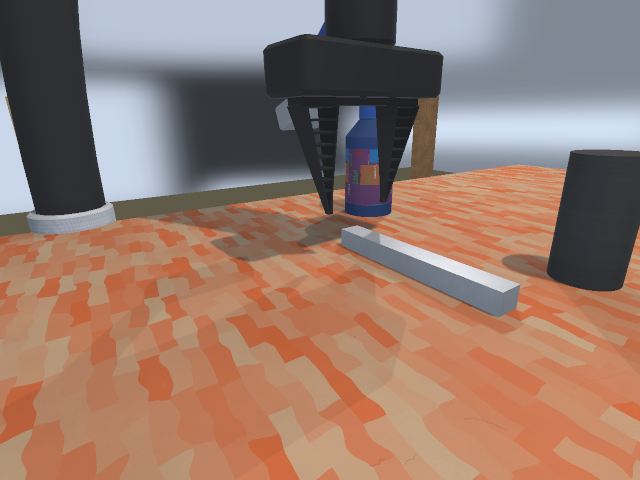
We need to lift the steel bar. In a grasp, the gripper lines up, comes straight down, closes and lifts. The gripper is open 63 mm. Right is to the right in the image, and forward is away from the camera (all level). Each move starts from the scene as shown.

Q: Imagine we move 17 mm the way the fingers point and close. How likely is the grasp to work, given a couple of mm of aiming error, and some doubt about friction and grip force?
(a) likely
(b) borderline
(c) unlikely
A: c

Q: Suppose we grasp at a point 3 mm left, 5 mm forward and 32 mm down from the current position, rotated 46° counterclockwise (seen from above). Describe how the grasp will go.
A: It slips out as the fingers close.

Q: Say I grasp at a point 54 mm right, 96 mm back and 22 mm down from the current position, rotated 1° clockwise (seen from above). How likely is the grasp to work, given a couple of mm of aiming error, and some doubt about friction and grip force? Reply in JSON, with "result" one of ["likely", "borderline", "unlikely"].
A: {"result": "borderline"}

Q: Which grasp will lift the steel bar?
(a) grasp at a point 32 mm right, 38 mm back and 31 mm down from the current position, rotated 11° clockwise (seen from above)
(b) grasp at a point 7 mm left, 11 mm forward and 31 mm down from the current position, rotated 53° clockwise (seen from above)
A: (a)

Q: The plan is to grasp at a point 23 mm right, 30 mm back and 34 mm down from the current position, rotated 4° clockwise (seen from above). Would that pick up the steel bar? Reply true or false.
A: true

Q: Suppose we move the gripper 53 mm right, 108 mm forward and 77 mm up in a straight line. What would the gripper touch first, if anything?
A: Nothing

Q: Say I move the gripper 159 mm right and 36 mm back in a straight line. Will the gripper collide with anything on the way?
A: No
